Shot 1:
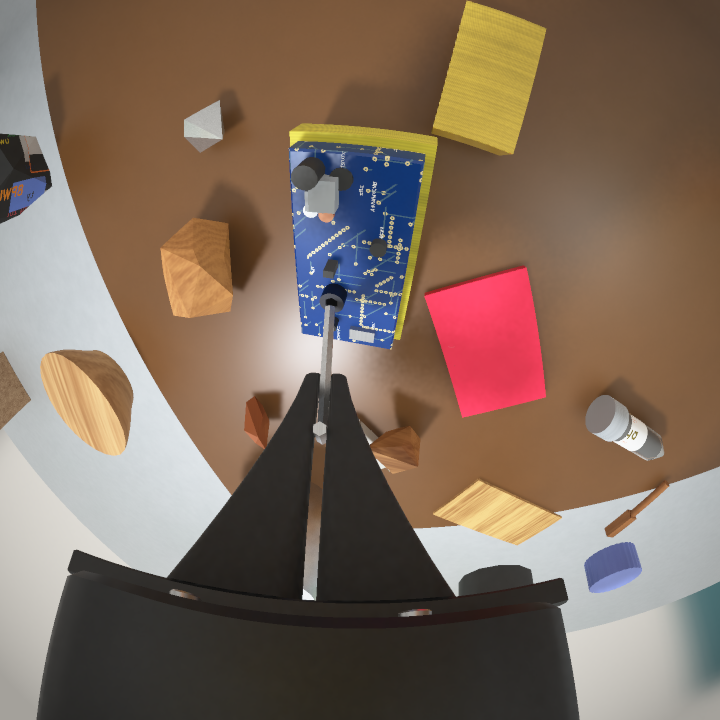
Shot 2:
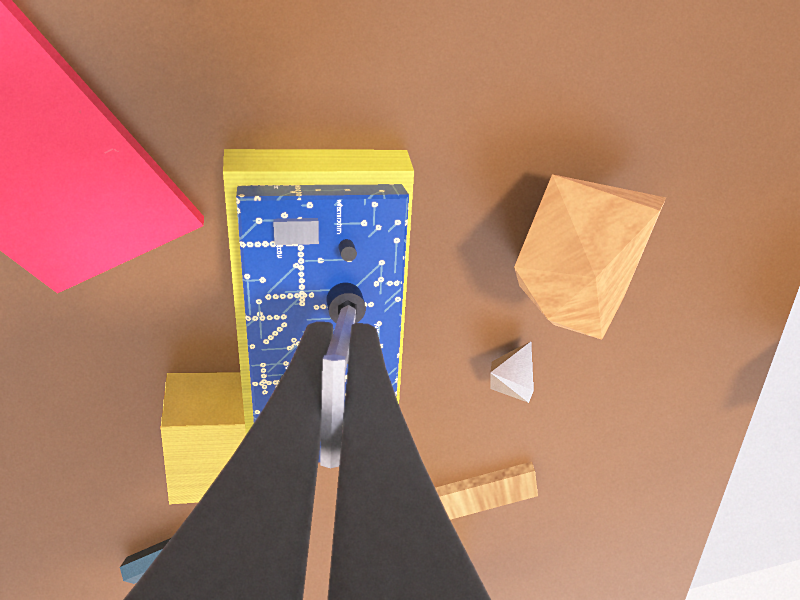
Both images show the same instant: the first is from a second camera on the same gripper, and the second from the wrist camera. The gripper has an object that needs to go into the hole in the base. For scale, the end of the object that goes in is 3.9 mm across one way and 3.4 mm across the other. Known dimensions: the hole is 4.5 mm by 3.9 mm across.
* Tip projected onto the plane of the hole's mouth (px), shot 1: [331, 303]
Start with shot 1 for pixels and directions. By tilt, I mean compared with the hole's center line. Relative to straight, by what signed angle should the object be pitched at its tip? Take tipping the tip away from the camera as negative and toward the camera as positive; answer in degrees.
-15°
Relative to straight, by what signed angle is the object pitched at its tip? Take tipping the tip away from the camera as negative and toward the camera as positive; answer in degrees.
+15°
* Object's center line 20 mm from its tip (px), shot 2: [343, 333]
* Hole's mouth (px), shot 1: [331, 303]
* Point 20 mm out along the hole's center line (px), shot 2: [359, 356]
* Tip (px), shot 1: [330, 307]
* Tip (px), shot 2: [348, 313]
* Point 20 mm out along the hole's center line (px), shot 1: [316, 345]
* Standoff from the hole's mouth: 1.9 mm
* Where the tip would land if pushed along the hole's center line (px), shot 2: [347, 309]
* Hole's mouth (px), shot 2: [347, 309]
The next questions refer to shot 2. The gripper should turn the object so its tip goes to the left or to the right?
So the tip goes to the left.
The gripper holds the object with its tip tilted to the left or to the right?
The tip is tilted to the right.
